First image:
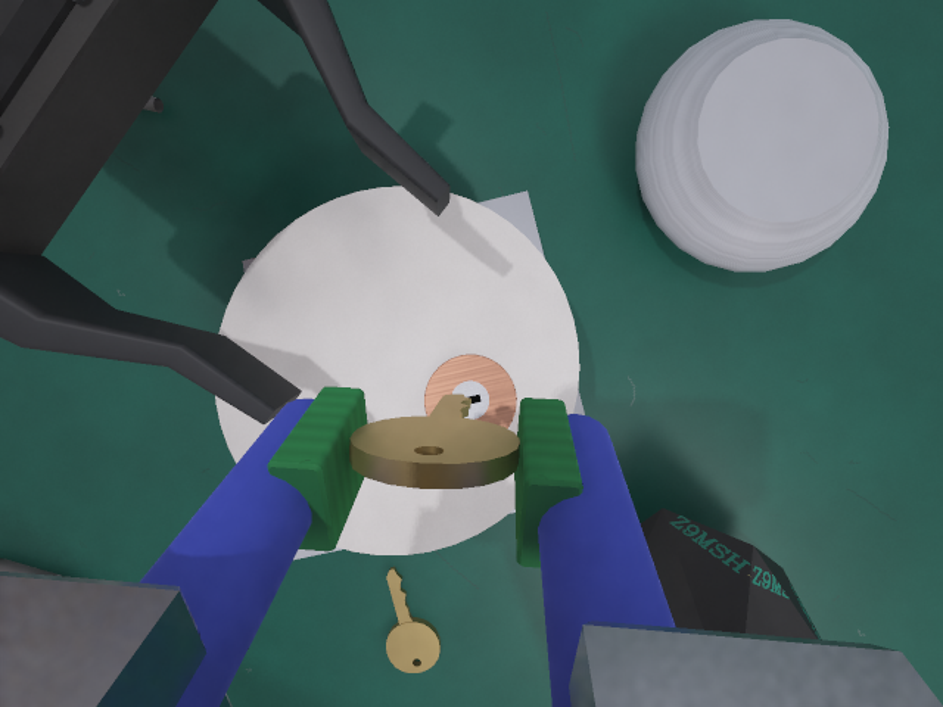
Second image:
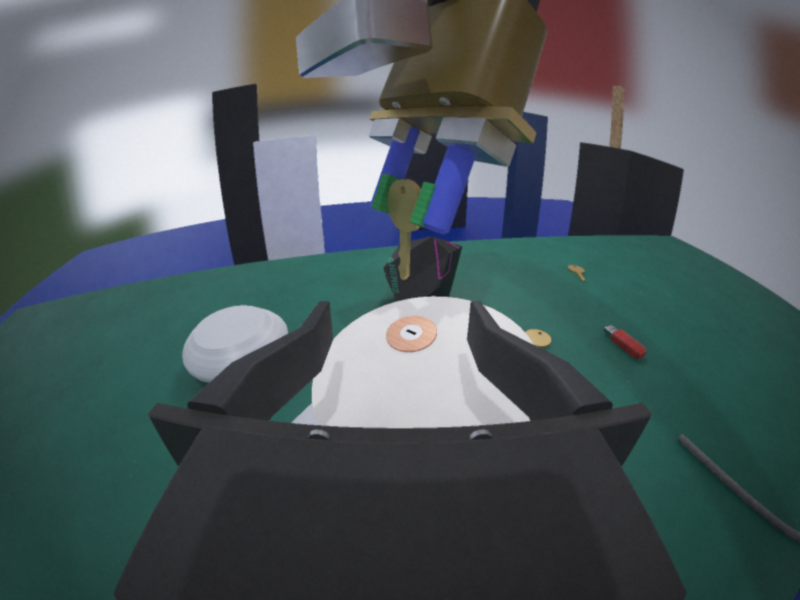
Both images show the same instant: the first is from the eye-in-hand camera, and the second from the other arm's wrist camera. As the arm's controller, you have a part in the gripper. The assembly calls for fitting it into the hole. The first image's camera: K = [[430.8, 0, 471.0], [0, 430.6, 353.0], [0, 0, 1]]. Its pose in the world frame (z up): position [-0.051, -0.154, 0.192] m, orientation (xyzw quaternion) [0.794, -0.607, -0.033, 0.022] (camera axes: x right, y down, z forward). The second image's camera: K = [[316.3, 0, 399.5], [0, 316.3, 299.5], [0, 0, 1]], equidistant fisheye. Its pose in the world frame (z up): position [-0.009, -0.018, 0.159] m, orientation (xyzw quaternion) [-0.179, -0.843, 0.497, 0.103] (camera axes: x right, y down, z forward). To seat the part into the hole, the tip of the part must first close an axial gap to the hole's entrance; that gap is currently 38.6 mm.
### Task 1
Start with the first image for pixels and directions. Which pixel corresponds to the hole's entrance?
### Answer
[470, 400]
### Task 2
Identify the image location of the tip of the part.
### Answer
[458, 398]
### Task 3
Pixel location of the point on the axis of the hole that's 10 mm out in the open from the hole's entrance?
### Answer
[467, 399]
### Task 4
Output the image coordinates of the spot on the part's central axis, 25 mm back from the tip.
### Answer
[446, 423]
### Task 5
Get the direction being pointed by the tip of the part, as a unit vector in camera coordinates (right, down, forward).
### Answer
[0.06, -0.08, 0.99]
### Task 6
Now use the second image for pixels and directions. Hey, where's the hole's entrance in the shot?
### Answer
[411, 332]
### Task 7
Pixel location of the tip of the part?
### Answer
[403, 278]
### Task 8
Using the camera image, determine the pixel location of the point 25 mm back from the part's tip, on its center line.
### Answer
[404, 232]
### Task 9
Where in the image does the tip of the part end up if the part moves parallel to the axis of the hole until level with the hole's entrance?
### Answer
[411, 332]
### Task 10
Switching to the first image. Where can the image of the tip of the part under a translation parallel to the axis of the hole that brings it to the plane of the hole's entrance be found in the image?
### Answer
[470, 400]
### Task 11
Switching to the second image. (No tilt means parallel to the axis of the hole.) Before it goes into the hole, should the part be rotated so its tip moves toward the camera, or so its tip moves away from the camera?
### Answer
It should be rotated so its tip moves away from the camera.
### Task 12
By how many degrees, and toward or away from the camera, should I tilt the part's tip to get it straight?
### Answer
7 degrees, away from the camera.
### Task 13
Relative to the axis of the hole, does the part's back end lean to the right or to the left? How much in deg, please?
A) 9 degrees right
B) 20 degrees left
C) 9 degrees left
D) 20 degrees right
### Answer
A
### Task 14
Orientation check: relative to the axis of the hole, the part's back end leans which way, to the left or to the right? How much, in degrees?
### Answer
Right, 9 degrees
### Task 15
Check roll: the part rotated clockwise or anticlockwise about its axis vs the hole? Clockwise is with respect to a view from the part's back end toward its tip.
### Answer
Clockwise
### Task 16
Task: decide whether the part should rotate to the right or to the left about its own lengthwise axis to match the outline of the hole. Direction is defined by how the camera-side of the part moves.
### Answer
Right
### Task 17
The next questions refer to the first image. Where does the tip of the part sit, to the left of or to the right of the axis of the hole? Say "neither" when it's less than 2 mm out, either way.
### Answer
neither
